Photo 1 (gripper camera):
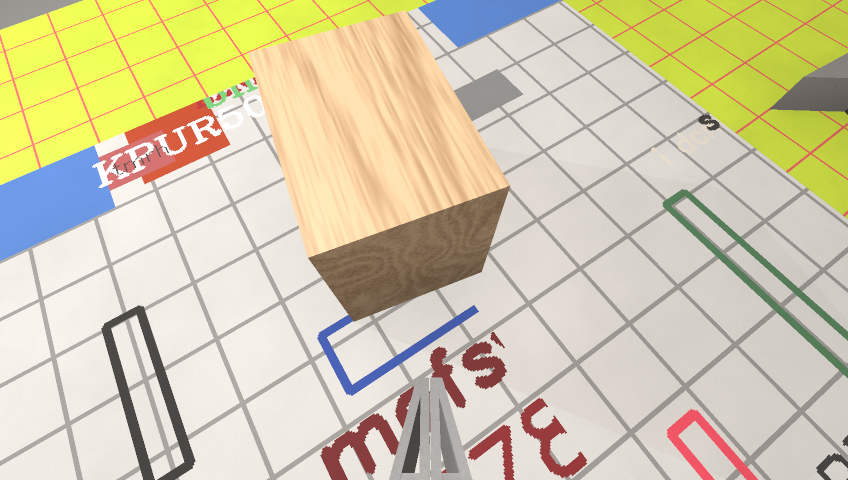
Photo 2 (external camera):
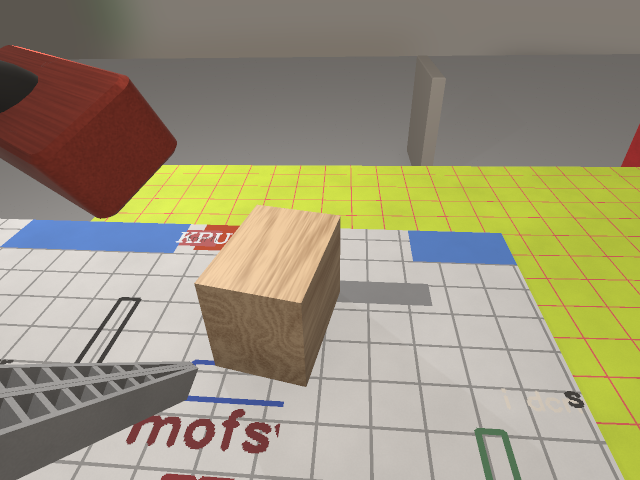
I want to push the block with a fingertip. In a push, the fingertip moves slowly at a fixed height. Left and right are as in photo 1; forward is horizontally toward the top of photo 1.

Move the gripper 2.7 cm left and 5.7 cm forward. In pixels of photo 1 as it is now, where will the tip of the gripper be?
[349, 220]

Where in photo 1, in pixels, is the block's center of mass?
[378, 174]

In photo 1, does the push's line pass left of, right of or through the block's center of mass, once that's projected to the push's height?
Left of it

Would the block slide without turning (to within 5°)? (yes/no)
no

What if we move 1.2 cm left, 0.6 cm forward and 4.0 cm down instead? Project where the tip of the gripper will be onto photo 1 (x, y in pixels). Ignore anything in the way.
[397, 390]

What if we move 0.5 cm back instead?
[429, 417]
